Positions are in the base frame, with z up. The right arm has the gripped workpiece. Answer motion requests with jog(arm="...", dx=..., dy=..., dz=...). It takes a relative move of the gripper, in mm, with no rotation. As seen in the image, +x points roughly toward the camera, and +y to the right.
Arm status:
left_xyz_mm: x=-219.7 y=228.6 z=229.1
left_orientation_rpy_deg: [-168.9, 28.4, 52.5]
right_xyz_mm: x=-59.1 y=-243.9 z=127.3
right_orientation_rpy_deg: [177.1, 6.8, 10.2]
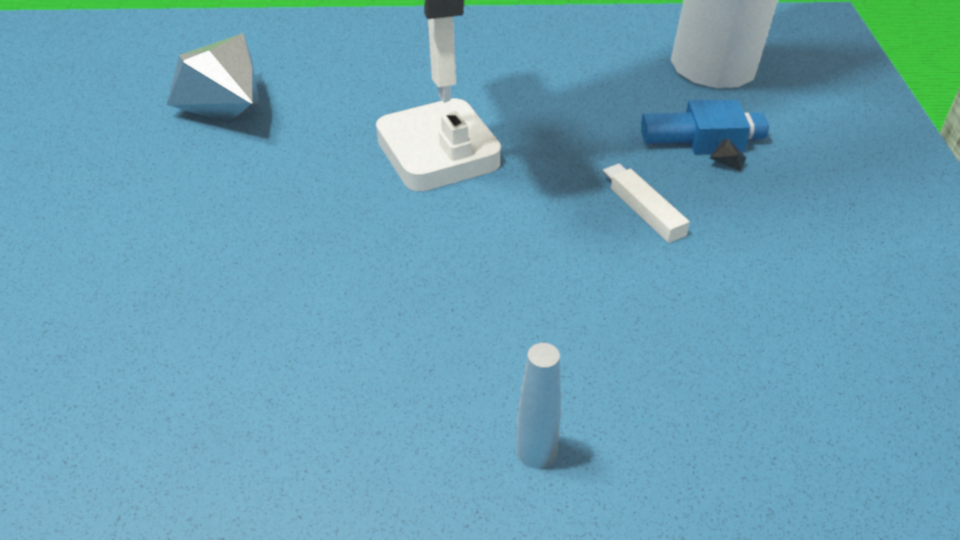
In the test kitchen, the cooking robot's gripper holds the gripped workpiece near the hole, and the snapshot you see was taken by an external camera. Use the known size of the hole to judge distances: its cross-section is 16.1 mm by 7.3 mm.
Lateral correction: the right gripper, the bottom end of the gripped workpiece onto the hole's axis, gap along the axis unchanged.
jog(arm="right", dx=-8.4, dy=6.8, dz=0.0)
